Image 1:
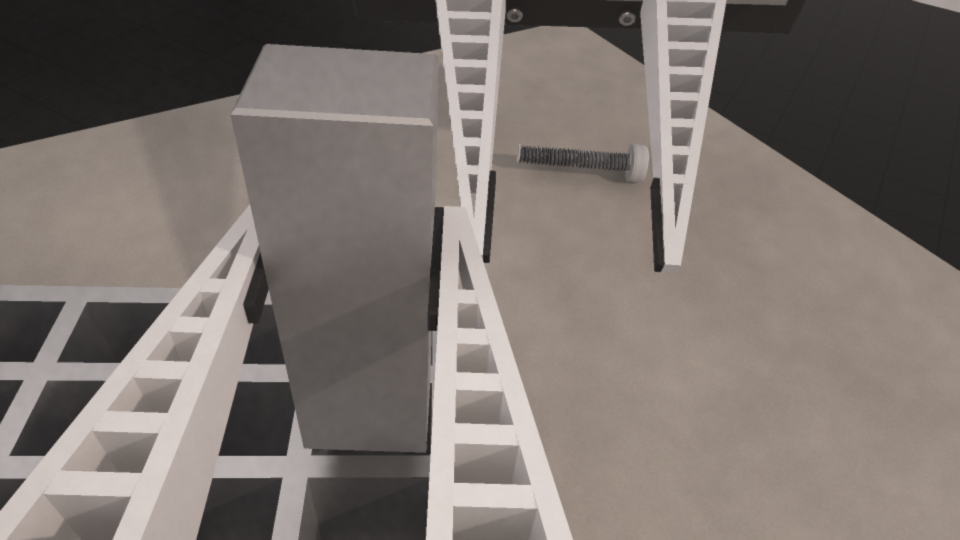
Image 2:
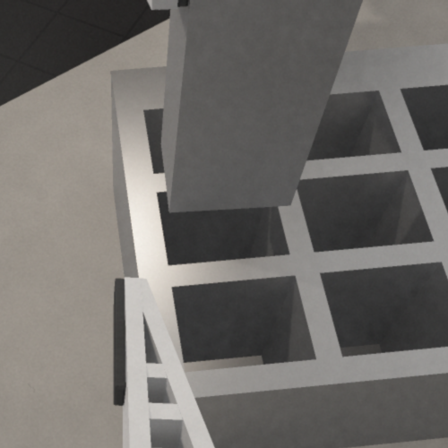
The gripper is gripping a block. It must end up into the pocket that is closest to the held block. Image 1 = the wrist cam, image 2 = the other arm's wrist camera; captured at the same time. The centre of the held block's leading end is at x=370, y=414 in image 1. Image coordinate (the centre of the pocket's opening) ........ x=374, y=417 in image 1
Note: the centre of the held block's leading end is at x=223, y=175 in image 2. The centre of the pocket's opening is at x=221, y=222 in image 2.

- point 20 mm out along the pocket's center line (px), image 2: x=236, y=154
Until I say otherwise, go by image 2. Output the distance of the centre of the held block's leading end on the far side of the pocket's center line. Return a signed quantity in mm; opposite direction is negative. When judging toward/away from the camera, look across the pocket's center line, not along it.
4.6
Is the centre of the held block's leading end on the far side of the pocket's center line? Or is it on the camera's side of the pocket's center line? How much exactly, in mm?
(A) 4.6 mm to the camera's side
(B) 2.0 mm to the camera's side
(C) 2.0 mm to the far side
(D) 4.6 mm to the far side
D
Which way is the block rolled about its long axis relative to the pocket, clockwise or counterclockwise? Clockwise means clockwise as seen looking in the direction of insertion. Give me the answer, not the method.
clockwise
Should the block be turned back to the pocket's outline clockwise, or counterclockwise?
counterclockwise
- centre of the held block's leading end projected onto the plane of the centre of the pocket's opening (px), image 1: x=372, y=437
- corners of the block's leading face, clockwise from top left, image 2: x=164, y=147, x=273, y=141, x=286, y=205, x=171, y=211
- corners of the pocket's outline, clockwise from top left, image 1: x=322, y=382, x=432, y=382, x=431, y=455, x=310, y=455
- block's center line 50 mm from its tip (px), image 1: x=354, y=222
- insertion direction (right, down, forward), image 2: [0.01, 0.44, 0.90]
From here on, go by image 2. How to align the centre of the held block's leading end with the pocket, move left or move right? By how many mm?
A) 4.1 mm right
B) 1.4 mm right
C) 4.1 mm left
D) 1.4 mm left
B
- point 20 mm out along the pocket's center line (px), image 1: x=370, y=359
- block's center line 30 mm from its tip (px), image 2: x=249, y=48
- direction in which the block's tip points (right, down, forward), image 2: [0.01, 0.44, 0.90]
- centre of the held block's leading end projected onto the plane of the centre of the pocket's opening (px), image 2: x=218, y=203
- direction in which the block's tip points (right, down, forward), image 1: [-0.07, 0.71, 0.70]
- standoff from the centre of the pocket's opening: 8.5 mm
